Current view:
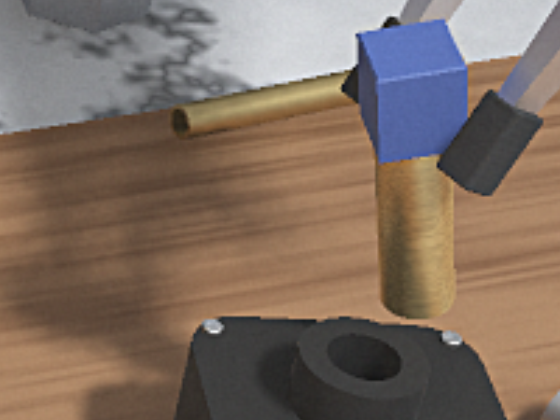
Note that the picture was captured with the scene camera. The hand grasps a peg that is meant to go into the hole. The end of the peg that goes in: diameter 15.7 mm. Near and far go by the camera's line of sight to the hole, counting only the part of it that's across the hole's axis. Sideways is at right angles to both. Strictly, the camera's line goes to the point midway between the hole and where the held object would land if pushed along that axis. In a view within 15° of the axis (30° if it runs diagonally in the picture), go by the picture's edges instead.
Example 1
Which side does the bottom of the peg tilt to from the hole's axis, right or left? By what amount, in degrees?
12° right
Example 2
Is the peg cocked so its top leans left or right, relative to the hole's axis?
left
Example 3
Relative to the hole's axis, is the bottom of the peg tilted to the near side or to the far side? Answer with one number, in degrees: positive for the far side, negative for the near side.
9
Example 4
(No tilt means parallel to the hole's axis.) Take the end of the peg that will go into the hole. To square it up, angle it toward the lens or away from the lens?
Toward the lens
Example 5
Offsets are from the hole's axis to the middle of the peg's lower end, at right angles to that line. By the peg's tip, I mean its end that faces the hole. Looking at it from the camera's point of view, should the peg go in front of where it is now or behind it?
front
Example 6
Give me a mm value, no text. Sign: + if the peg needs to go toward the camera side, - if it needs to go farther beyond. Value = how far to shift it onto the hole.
21.5
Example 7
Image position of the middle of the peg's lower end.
(416, 295)
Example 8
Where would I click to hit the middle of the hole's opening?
(364, 357)
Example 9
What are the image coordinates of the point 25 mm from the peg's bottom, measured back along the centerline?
(414, 211)
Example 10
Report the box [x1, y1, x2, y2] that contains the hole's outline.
[326, 333, 402, 380]
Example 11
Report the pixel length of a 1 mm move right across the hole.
4.9
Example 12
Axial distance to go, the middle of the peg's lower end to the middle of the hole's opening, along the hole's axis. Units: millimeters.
4.5 mm
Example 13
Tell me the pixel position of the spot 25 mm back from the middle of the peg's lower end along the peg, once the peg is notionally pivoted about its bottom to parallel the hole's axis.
(443, 206)
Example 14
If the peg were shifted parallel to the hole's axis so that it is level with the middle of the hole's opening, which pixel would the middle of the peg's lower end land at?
(412, 311)
